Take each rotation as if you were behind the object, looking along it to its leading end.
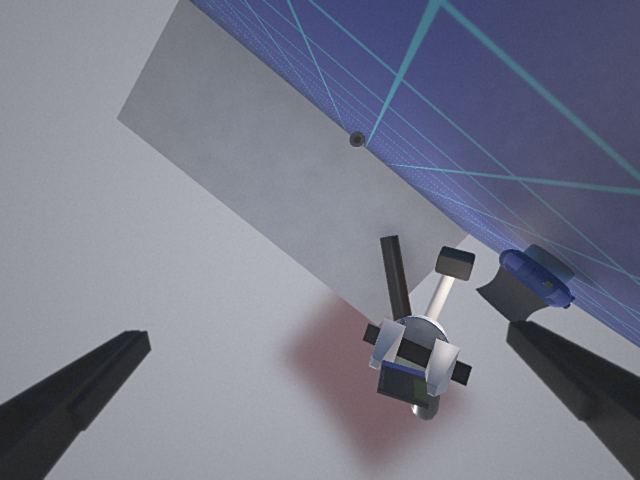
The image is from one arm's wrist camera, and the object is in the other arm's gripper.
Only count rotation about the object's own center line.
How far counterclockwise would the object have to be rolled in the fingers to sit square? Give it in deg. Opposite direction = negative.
5

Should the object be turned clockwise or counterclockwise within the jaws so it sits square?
counterclockwise
